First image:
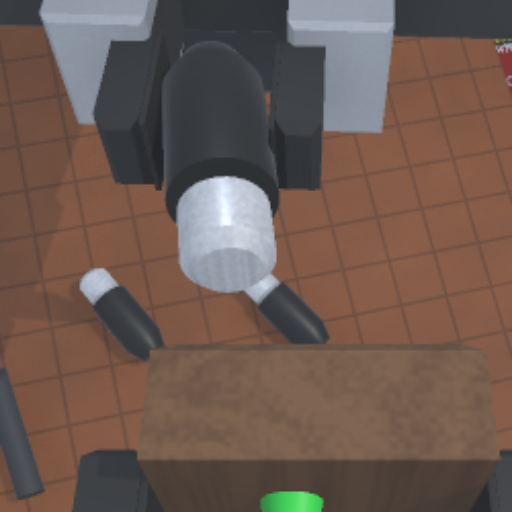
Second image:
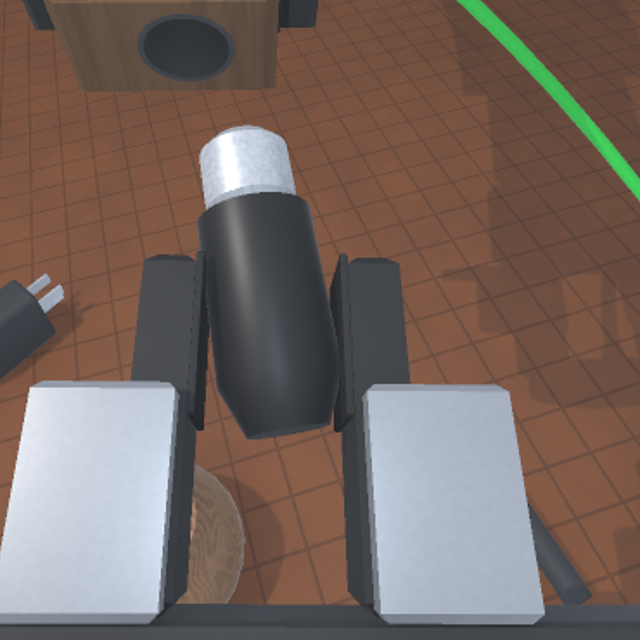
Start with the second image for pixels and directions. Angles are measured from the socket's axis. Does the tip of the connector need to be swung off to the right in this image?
Yes.
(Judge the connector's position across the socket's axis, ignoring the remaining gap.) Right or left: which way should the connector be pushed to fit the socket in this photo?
It should be pushed to the left.
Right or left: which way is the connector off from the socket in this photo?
It's off to the right.
